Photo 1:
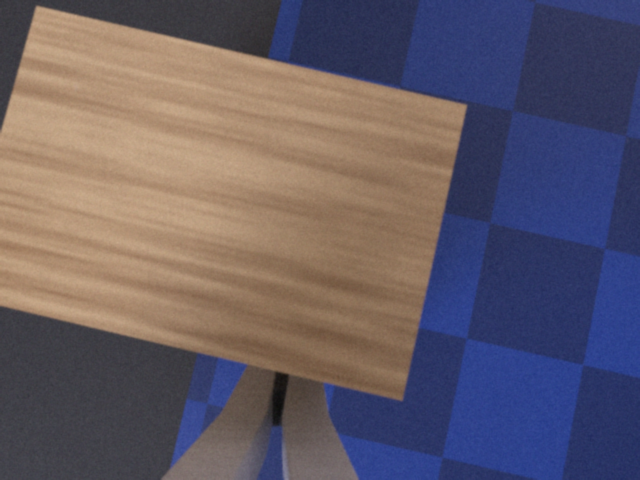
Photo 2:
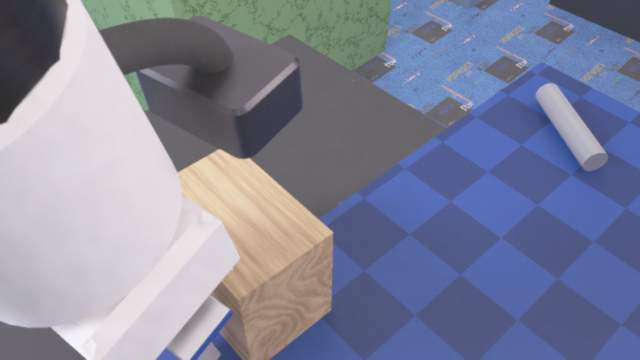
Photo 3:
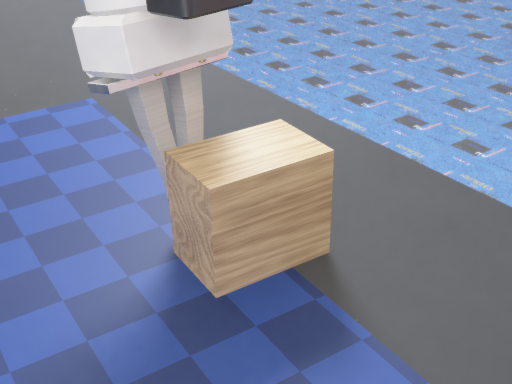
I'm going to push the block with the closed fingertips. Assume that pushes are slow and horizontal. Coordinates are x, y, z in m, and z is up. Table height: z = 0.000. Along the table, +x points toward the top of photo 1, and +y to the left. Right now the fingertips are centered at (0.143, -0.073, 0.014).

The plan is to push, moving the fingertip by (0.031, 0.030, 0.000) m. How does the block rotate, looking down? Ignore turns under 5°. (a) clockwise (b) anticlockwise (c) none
a
